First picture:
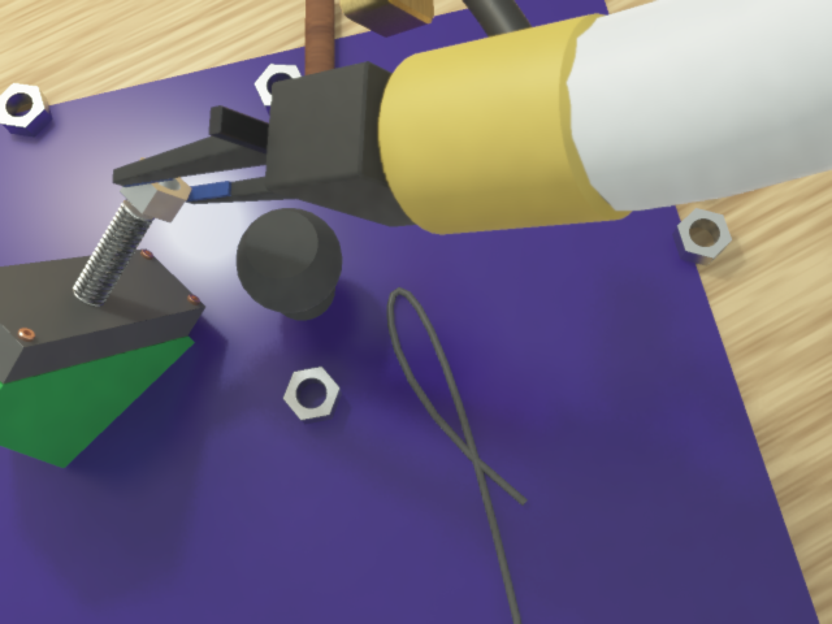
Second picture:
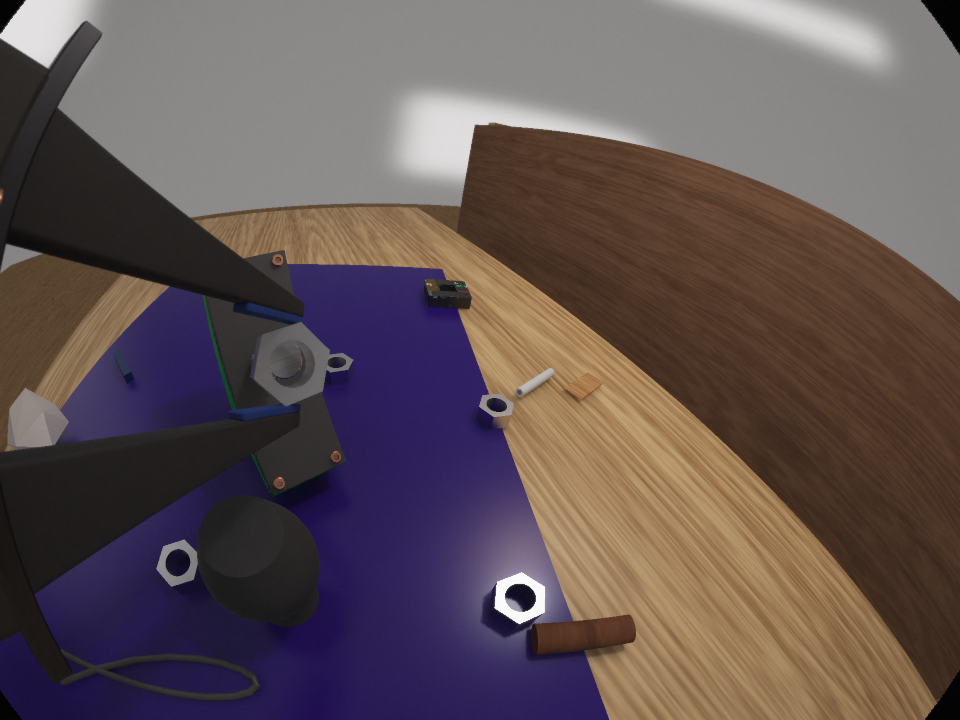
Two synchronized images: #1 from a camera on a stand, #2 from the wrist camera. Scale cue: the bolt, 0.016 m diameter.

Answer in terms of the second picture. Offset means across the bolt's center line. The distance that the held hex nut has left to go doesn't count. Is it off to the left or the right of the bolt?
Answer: left
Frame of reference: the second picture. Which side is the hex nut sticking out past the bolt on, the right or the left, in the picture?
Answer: left
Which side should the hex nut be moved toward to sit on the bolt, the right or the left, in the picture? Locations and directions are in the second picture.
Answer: right
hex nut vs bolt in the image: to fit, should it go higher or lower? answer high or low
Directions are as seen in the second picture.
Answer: high
